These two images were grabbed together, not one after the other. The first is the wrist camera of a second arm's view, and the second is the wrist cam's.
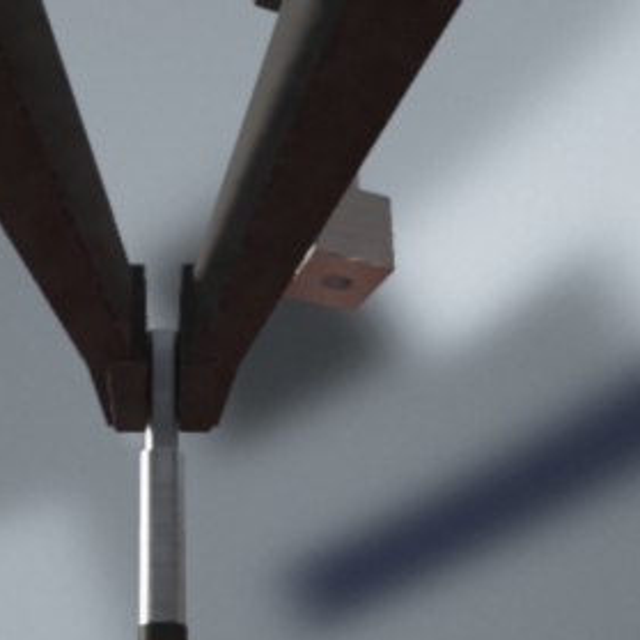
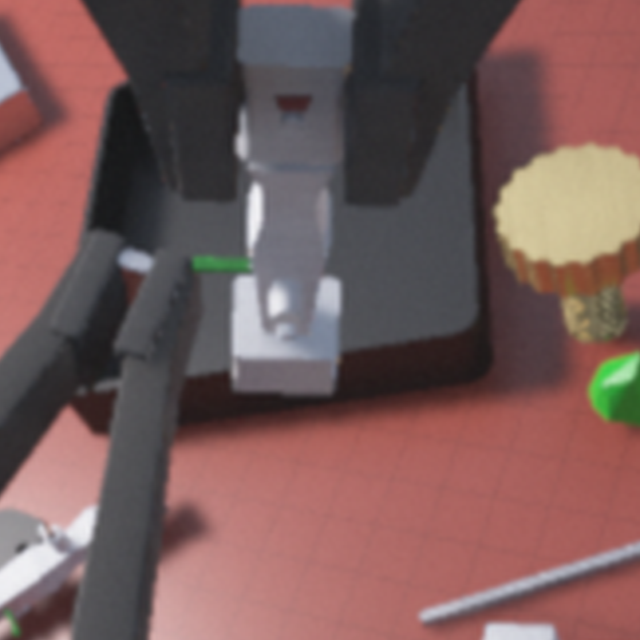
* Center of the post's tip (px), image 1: (162, 334)
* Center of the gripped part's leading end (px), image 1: (336, 282)
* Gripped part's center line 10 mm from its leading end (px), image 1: (334, 236)
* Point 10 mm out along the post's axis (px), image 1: (162, 293)
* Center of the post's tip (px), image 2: (135, 260)
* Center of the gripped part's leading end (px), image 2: (284, 354)
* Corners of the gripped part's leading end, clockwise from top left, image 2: (238, 316), (334, 319), (333, 394), (234, 391)
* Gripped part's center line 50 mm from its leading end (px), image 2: (289, 206)
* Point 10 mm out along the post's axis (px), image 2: (131, 227)
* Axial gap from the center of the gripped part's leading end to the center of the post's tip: 2.6 mm
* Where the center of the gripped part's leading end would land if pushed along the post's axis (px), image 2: (284, 362)
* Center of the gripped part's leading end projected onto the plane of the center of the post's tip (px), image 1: (337, 294)

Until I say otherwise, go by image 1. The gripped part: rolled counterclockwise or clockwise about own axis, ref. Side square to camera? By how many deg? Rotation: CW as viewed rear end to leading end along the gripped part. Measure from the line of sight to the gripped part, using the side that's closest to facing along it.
Counterclockwise, 31°

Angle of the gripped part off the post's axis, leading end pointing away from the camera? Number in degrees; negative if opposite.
7

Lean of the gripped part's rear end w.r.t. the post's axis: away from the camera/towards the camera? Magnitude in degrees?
Towards, 7°

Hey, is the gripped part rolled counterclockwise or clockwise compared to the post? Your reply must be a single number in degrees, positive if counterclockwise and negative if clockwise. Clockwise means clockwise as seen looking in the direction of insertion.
17

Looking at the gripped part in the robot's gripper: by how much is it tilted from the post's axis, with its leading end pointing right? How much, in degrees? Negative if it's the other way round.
-2

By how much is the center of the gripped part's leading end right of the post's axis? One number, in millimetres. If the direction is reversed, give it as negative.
33.3

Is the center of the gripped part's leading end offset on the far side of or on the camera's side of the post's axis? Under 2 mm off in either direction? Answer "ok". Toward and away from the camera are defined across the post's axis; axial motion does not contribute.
Camera's side

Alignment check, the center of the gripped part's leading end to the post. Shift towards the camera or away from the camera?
Away
